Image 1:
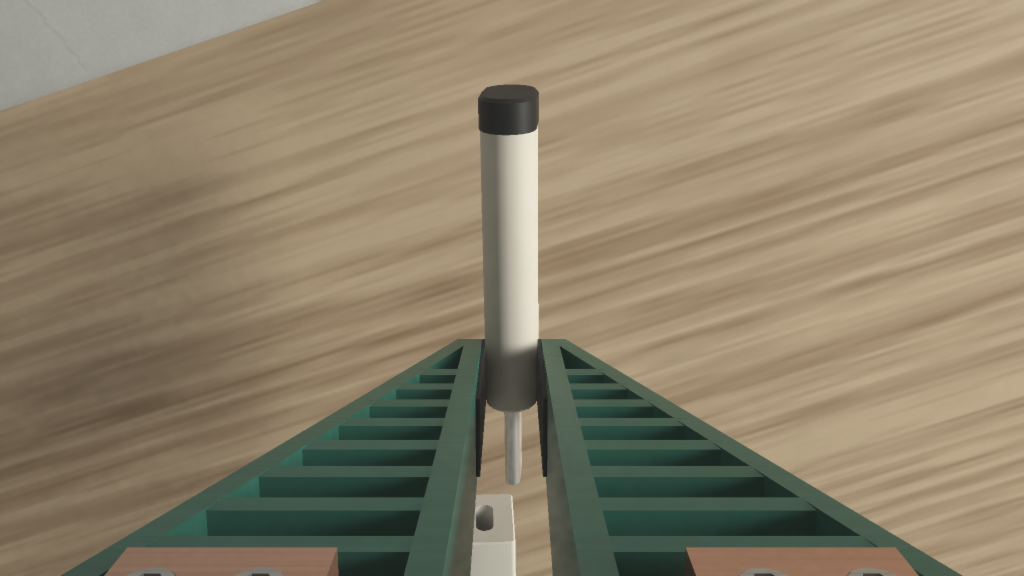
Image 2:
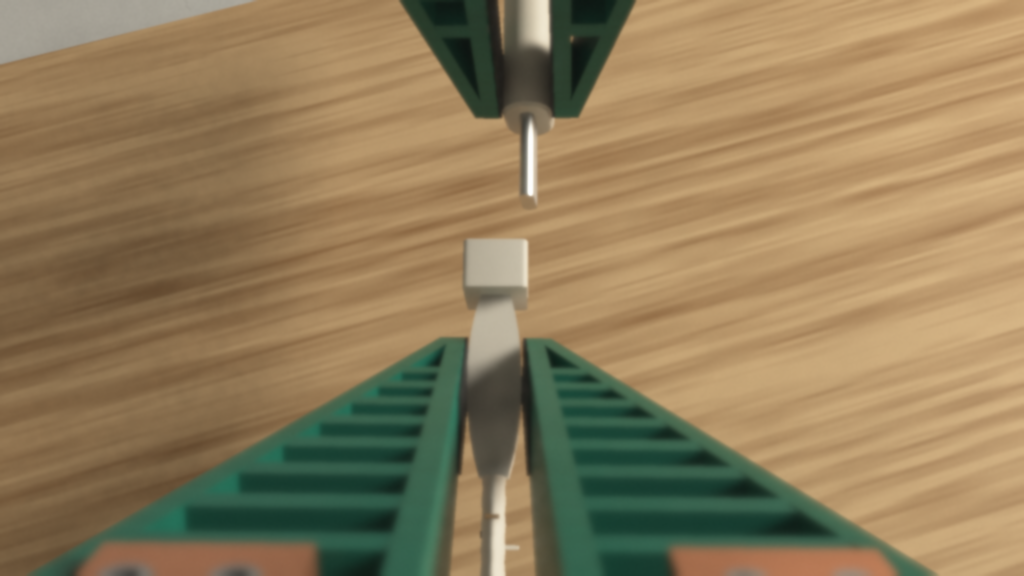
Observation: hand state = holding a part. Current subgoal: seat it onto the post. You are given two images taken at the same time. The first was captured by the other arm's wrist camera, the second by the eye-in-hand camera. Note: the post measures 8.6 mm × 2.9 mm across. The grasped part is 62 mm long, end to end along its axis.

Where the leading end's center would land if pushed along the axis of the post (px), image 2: [497, 202]
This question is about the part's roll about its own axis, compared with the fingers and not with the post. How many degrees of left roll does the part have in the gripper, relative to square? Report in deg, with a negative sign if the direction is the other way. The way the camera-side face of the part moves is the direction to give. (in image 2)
+2
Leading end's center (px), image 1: [484, 517]
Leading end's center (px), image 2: [496, 253]
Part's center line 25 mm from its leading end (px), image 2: [495, 381]
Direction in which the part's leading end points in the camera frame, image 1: [-0.01, -0.93, -0.36]
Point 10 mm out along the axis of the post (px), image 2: [527, 251]
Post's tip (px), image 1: [513, 473]
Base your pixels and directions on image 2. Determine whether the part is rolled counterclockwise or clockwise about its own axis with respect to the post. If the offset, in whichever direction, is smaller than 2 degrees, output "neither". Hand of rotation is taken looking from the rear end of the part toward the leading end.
Clockwise
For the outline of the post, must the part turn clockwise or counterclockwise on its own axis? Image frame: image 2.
Counterclockwise
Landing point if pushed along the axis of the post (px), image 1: [483, 473]
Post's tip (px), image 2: [528, 202]
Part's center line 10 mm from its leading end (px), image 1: [485, 559]
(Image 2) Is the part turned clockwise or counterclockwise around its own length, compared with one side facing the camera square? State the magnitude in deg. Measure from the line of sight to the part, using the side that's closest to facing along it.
2 degrees counterclockwise
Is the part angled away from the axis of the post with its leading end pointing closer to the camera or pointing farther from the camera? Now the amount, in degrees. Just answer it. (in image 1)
0 degrees
